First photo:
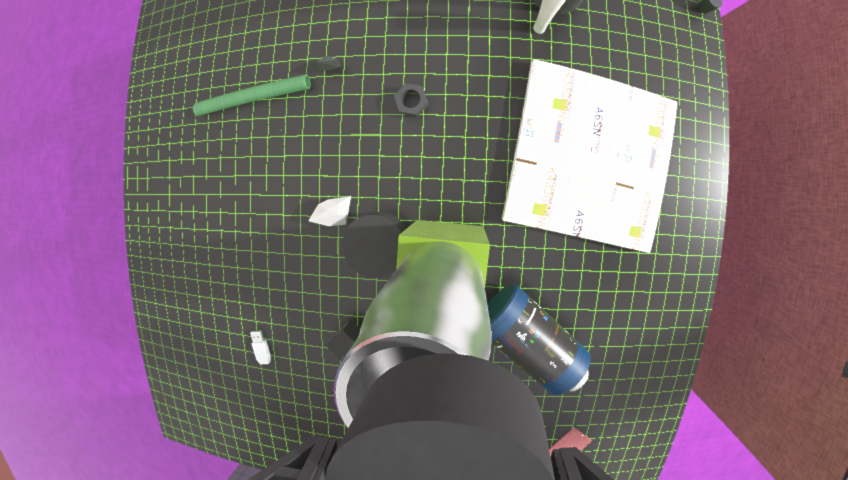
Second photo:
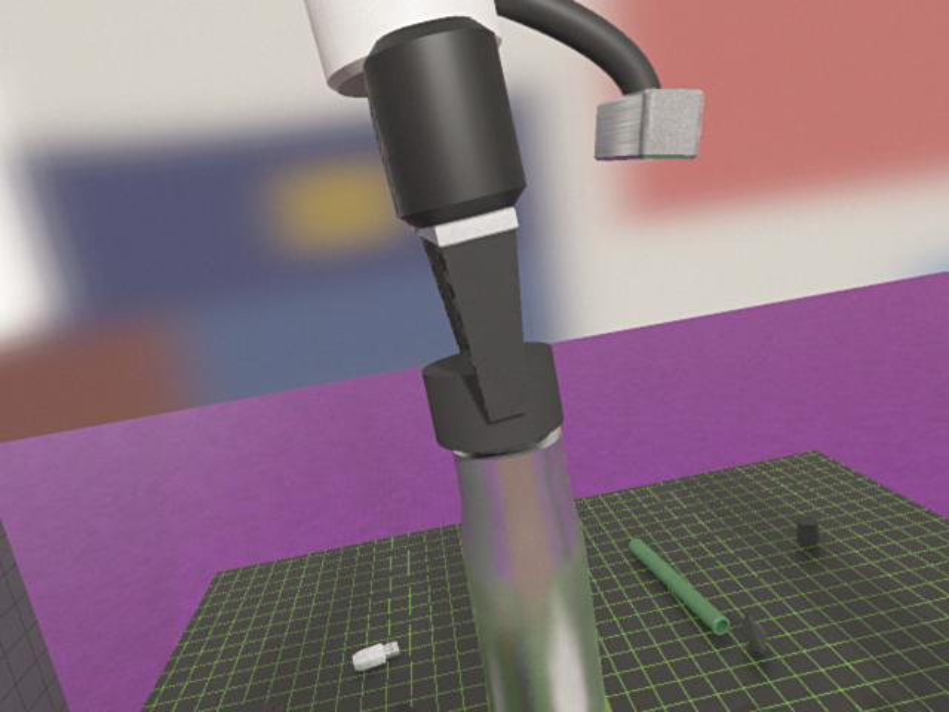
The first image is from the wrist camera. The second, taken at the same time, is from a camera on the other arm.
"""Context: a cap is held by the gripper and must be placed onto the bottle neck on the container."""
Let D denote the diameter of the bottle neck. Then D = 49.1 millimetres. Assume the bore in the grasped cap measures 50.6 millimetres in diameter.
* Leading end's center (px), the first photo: (450, 432)
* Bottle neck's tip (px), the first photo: (409, 404)
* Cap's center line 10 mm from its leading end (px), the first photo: (446, 454)
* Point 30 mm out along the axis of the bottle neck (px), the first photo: (392, 467)
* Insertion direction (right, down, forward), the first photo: [0.10, -0.14, 0.98]
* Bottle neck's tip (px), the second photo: (505, 435)
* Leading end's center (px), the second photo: (499, 427)
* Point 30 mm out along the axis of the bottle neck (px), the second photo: (495, 370)
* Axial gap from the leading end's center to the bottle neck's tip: 8.5 mm
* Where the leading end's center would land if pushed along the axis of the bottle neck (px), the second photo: (502, 446)
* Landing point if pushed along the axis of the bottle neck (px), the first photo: (451, 417)
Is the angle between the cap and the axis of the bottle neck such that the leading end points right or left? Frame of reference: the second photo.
Right
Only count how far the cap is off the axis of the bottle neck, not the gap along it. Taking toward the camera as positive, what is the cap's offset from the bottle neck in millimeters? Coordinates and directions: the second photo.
13.6 mm
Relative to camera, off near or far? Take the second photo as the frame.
Near
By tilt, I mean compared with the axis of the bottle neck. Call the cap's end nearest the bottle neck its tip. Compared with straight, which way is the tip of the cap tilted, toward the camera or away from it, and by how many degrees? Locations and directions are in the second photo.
Toward the camera, 2°
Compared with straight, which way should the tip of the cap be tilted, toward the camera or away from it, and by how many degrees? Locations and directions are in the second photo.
Away from the camera, 2°
